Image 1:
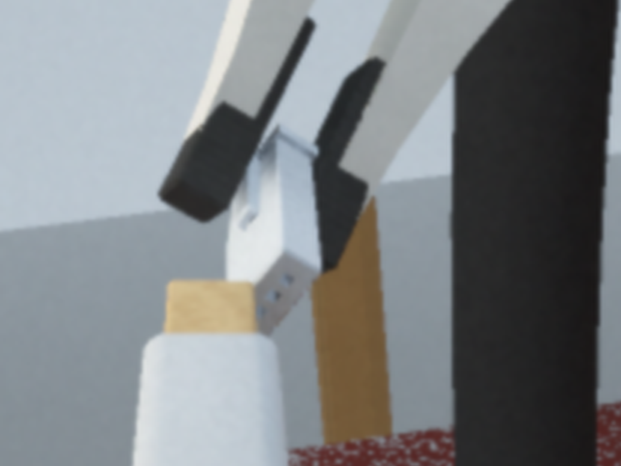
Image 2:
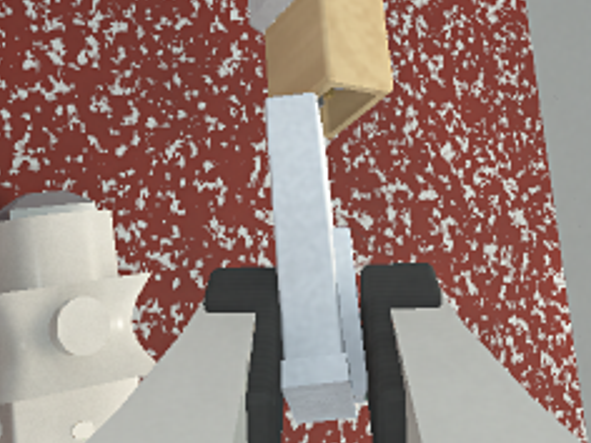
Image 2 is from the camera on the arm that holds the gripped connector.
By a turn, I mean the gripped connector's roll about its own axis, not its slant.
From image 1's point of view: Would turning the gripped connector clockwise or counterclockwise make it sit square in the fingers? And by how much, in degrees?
counterclockwise, 4.5°
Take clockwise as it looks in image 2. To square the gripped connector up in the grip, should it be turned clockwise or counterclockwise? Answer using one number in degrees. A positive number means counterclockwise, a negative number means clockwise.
-4.5
